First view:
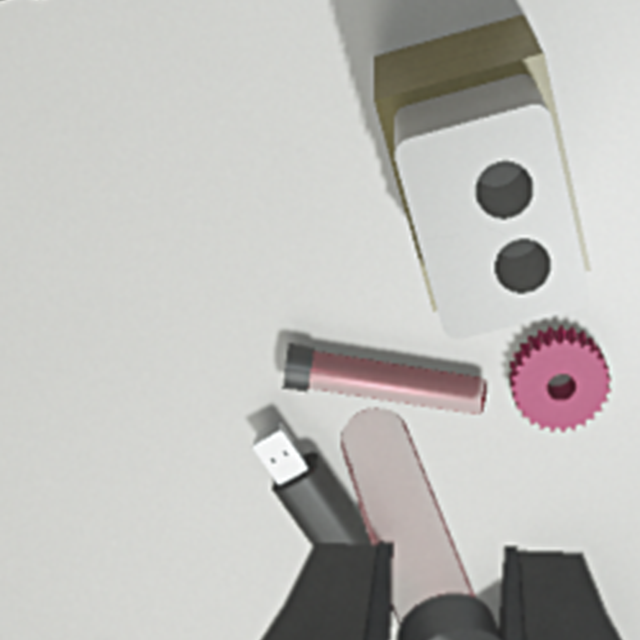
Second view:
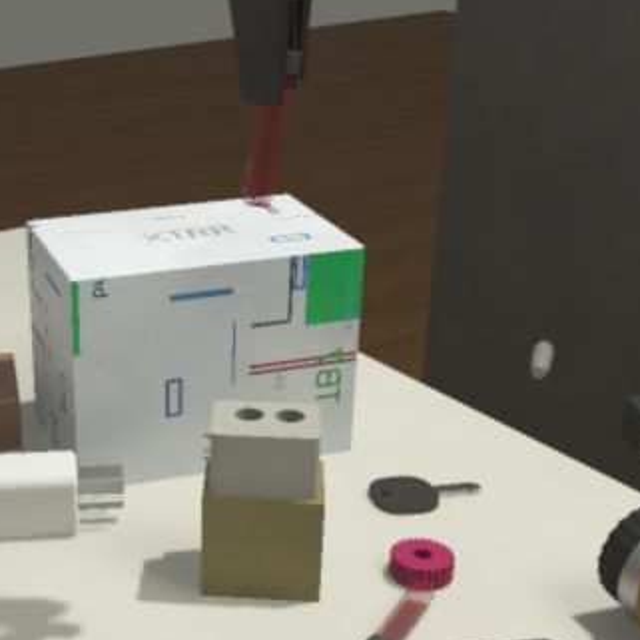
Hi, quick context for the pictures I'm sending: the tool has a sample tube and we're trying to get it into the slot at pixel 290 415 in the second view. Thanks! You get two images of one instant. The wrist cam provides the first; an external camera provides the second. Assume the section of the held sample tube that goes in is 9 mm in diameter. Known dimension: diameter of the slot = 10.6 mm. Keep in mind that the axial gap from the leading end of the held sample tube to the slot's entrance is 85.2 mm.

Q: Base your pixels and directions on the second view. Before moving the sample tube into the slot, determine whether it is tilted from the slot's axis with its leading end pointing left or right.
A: Left
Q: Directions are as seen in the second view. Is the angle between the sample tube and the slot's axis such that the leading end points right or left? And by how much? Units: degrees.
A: 8 degrees left
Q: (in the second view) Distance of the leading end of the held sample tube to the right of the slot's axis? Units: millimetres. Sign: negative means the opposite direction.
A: -14
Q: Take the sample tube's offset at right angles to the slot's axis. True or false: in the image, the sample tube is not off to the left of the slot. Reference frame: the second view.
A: False
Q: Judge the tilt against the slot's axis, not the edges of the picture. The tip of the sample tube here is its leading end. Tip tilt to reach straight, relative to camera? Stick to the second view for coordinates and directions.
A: 9° away from the camera.
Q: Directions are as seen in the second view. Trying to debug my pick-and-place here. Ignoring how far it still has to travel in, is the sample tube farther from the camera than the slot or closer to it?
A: Closer
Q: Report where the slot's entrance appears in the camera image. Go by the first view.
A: (522, 266)
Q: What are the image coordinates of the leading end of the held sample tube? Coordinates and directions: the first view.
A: (373, 435)
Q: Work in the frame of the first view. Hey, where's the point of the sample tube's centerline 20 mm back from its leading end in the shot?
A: (404, 521)
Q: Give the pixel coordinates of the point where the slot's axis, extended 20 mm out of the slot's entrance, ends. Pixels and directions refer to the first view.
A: (533, 305)
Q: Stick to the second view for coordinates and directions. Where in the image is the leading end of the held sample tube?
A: (256, 204)
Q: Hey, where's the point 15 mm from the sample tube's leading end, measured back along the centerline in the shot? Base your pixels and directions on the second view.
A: (264, 157)
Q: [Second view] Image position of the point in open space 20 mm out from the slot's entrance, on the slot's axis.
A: (292, 364)
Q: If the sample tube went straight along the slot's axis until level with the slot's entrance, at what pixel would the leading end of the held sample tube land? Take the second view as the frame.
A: (249, 445)
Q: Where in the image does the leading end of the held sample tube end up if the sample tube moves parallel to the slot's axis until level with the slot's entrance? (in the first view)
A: (374, 229)
